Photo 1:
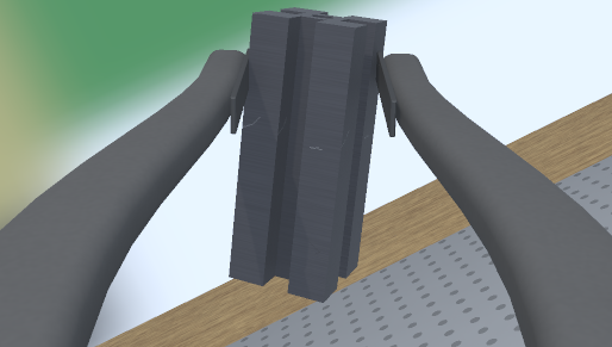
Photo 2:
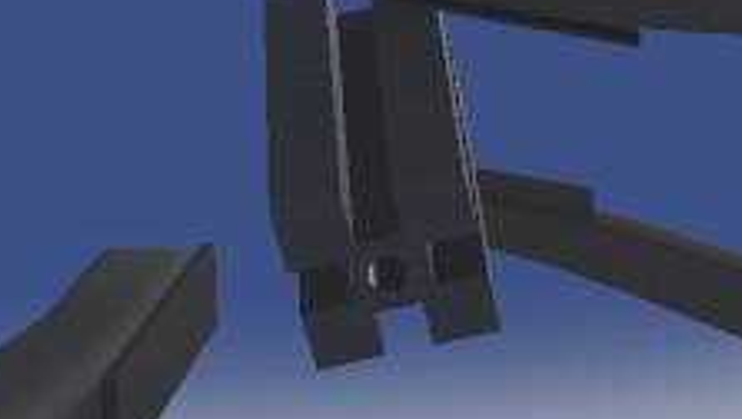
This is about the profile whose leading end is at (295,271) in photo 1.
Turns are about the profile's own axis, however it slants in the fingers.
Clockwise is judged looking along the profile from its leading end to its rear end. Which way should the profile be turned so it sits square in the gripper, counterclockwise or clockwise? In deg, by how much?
clockwise, 22 degrees
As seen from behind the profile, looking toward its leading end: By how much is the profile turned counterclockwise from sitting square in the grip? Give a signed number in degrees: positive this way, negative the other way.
-22
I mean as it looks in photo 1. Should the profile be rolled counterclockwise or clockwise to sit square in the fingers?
counterclockwise
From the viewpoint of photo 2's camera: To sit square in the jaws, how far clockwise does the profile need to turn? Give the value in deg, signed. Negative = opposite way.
22
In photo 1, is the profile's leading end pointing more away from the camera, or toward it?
away
